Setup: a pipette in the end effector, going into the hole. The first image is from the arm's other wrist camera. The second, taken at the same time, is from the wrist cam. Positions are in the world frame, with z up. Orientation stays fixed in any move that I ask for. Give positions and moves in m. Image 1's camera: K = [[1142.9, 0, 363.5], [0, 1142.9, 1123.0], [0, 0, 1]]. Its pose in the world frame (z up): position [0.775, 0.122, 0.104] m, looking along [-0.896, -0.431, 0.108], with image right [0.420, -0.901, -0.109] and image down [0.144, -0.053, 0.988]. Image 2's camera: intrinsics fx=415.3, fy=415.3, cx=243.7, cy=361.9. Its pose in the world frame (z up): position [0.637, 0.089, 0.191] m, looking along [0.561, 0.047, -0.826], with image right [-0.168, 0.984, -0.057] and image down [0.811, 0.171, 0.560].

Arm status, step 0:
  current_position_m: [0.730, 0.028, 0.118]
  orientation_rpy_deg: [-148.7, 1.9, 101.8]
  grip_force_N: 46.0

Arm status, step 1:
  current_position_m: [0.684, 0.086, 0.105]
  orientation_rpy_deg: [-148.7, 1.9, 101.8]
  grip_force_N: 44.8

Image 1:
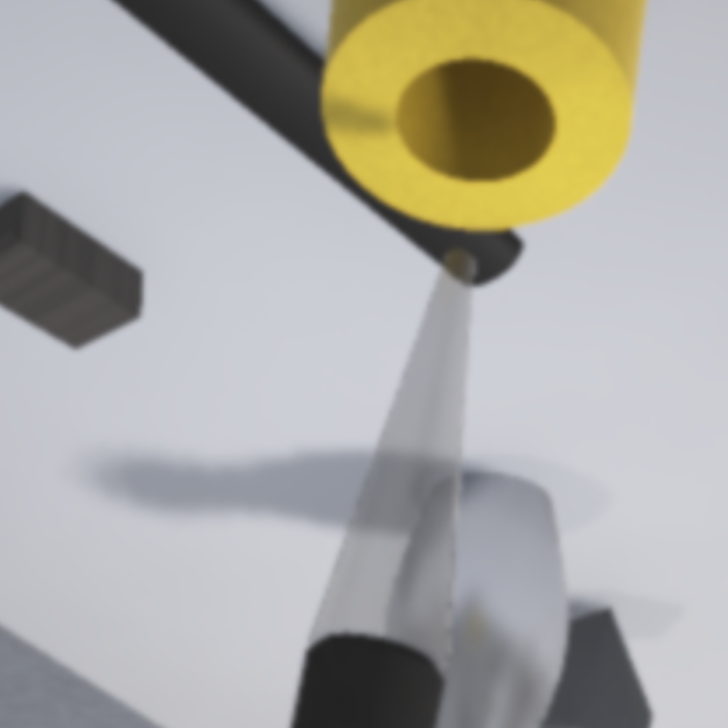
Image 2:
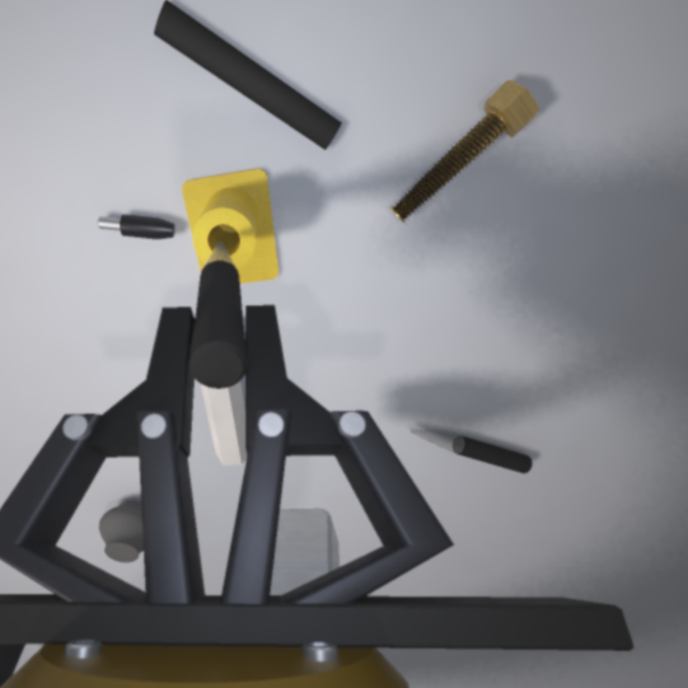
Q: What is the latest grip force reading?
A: 44.8 N

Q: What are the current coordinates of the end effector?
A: [0.684, 0.086, 0.105]

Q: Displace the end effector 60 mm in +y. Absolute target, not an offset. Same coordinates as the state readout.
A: [0.684, 0.146, 0.105]

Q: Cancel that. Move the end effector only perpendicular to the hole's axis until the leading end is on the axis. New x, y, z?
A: [0.685, 0.087, 0.105]
